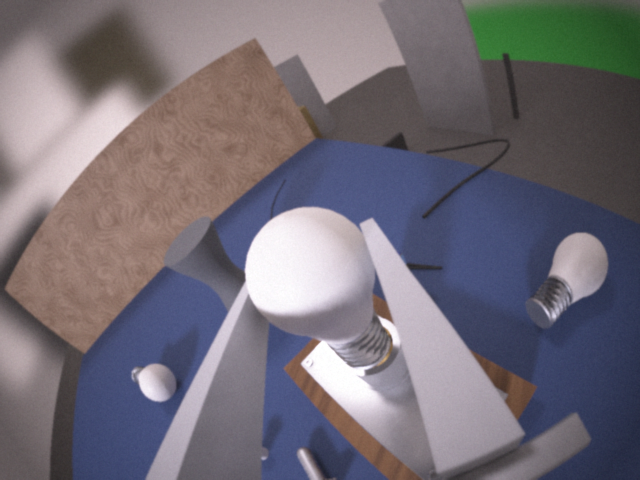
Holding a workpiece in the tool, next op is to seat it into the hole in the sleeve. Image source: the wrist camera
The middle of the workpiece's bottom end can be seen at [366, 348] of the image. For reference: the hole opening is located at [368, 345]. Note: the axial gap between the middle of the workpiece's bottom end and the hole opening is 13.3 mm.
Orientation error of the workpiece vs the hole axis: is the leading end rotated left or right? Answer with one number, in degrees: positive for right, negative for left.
2
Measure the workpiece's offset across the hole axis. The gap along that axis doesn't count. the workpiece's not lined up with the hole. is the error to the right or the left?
to the right
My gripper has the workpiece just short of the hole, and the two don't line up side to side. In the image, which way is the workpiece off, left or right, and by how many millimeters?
Right, 2.2 mm
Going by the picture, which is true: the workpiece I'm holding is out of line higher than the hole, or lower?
lower
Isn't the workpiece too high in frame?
No
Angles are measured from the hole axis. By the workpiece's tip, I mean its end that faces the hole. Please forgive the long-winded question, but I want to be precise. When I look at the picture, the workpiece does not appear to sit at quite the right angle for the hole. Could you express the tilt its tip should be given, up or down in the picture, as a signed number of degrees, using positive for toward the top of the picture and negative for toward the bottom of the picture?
+9°
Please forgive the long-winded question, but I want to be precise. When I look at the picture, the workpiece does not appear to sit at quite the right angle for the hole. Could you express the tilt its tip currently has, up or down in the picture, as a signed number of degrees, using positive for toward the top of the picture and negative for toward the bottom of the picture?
-9°
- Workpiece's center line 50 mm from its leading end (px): [316, 280]
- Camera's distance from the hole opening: 14.9 cm
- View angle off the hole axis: 29°
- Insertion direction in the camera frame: [0.45, 0.66, 0.60]
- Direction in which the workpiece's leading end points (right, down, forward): [0.47, 0.75, 0.47]
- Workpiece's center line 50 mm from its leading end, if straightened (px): [319, 295]
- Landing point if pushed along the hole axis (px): [374, 356]
